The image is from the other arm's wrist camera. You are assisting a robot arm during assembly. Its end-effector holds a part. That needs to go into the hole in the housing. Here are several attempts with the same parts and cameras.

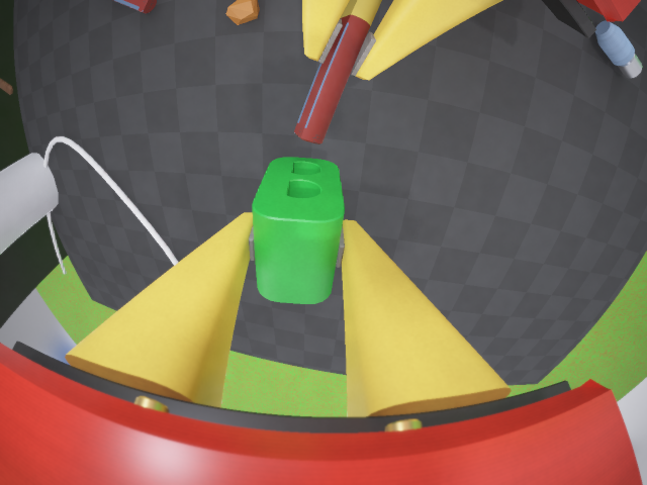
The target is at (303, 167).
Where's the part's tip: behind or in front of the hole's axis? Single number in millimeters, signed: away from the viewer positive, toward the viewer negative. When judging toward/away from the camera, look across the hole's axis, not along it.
+3.2
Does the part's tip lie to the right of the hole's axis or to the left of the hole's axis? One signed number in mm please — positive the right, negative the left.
0.0
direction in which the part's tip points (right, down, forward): [-0.35, 0.83, 0.44]
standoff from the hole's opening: 10.1 mm

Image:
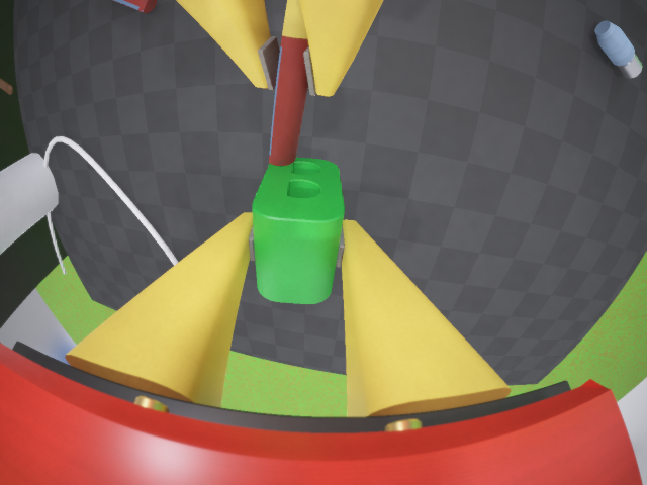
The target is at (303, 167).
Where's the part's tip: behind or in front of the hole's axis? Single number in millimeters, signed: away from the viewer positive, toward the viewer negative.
+5.6
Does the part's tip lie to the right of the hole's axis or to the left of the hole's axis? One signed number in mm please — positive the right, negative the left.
-8.9
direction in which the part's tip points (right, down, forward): [-0.19, 0.57, 0.80]
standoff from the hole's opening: 1.9 mm

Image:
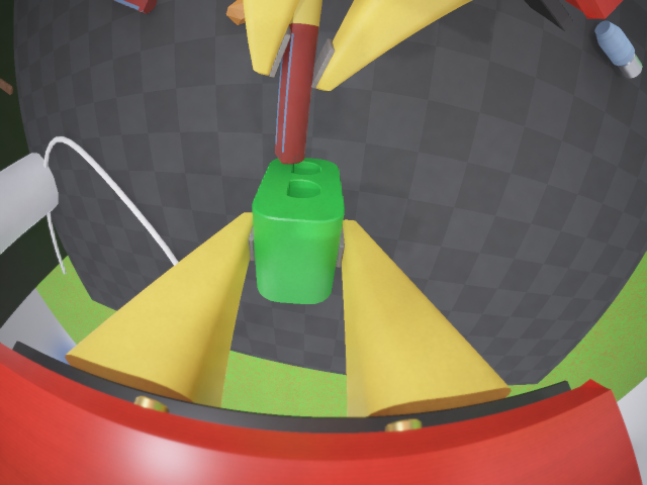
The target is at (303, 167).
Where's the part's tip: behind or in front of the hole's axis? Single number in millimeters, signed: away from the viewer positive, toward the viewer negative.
+0.5
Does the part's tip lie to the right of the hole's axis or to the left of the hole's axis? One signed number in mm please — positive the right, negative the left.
-6.0
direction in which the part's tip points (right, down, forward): [-0.12, 0.79, 0.60]
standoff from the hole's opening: 3.1 mm

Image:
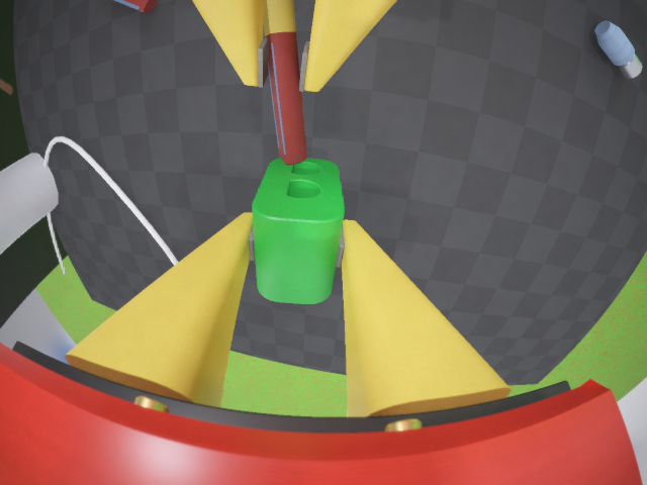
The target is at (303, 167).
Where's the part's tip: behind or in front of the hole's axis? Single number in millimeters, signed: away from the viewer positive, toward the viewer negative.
+5.7
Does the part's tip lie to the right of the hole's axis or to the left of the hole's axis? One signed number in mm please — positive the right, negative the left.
-4.6
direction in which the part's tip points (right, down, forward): [0.06, 0.79, 0.61]
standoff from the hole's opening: 0.8 mm

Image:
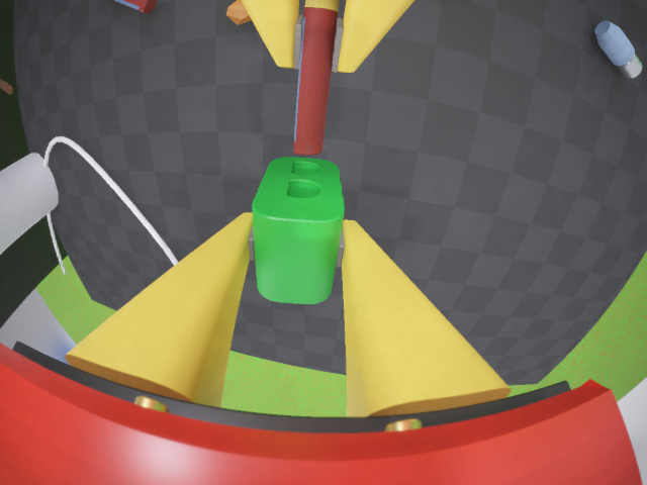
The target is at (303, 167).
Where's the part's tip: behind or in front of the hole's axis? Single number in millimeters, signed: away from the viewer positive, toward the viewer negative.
-3.1
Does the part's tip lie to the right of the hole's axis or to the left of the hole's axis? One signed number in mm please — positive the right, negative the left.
0.0
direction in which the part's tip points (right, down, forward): [-0.10, 0.80, 0.60]
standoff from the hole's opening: 7.9 mm

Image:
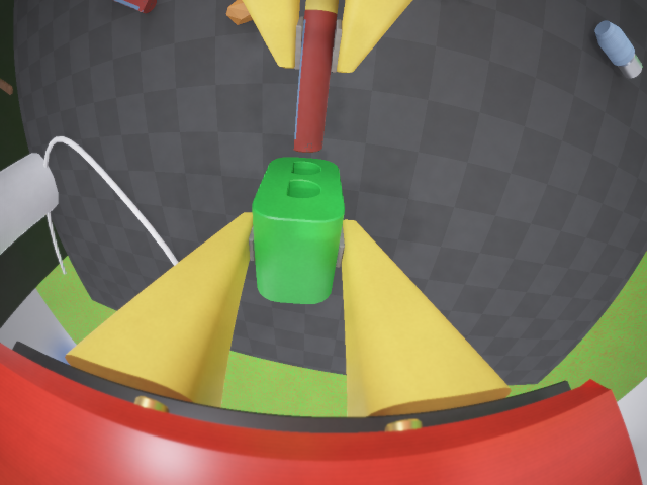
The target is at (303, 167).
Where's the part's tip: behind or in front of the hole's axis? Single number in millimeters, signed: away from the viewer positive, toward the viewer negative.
0.0
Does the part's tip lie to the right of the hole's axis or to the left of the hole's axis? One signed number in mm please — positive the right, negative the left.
0.0
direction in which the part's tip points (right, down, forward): [-0.10, 0.80, 0.60]
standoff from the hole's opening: 7.8 mm

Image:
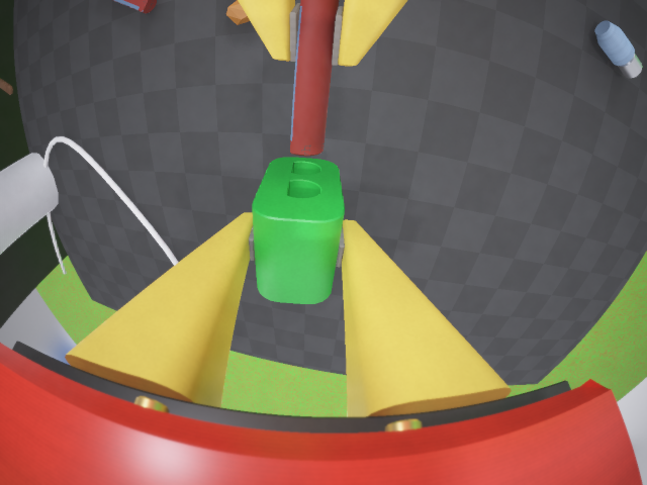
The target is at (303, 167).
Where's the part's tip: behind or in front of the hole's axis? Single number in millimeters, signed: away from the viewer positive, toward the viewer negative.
-10.6
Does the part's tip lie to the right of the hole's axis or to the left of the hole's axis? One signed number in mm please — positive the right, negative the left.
-0.3
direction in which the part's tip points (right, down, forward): [-0.09, 0.80, 0.59]
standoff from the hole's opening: 10.3 mm

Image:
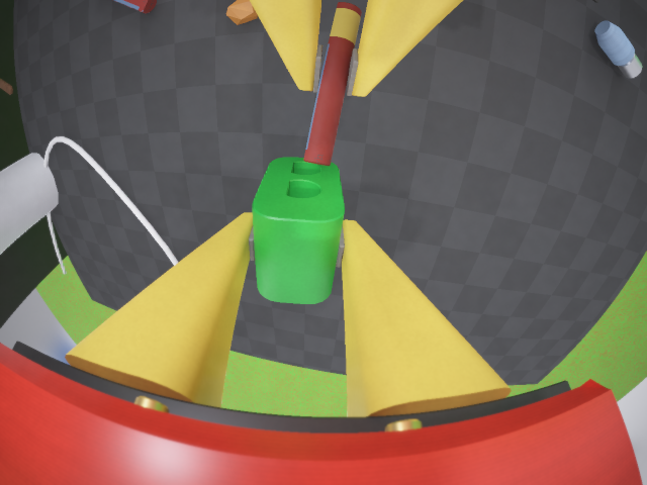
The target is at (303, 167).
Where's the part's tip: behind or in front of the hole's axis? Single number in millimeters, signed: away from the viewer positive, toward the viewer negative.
-0.3
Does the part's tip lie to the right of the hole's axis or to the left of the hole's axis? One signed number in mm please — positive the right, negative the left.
+3.4
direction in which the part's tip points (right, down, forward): [-0.19, 0.94, 0.28]
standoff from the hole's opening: 2.2 mm
